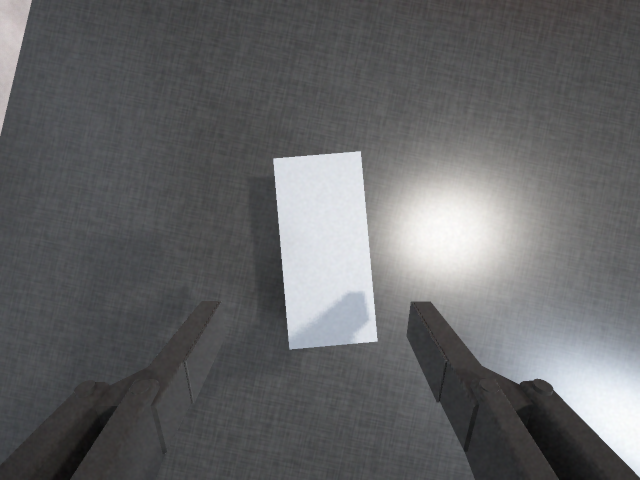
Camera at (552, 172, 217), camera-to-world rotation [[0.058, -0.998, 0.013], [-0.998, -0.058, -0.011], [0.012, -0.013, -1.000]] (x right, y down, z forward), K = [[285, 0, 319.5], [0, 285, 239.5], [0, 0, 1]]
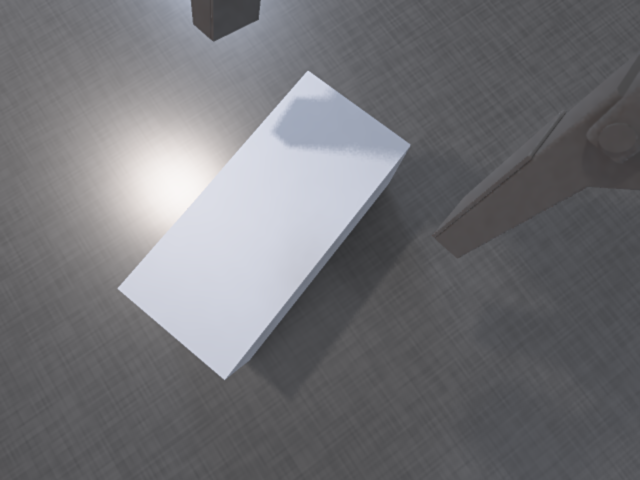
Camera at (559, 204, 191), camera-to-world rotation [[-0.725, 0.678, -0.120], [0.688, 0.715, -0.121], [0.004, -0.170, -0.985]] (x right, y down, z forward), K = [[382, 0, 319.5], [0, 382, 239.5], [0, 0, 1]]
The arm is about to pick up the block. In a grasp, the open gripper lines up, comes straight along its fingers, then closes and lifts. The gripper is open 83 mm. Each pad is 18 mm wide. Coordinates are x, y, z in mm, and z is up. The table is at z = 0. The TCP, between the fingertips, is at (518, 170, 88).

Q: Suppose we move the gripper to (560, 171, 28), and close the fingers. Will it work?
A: Yes.

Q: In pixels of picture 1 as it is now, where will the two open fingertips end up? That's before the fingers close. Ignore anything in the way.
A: (256, 231) and (381, 232)

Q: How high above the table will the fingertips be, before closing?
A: 28 mm

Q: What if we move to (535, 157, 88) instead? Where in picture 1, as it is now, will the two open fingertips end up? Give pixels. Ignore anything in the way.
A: (255, 282) and (439, 282)

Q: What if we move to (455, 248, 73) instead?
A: (68, 430) and (236, 429)
